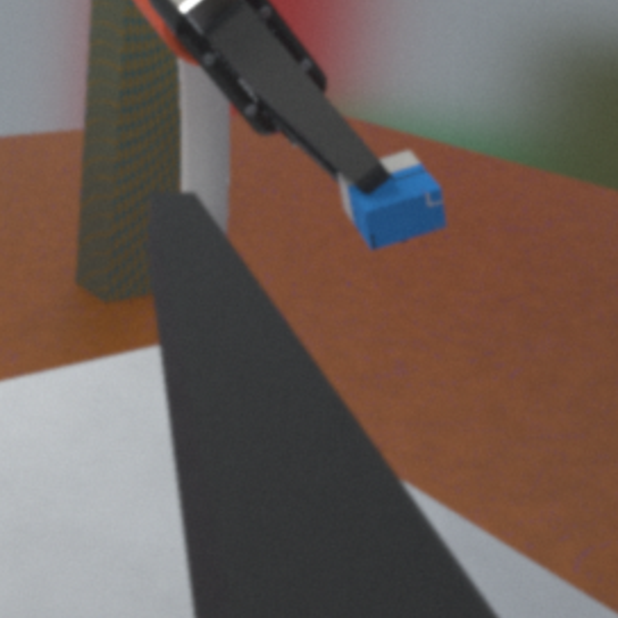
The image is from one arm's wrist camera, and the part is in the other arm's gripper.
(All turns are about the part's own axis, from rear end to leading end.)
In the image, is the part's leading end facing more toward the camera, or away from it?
Toward
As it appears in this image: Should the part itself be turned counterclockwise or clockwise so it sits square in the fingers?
Counterclockwise
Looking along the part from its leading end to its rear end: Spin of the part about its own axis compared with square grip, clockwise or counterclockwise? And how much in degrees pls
22° clockwise
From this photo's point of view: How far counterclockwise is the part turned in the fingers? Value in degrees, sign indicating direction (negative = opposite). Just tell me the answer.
-22
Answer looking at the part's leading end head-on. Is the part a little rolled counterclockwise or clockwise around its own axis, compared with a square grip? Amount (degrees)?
22° clockwise
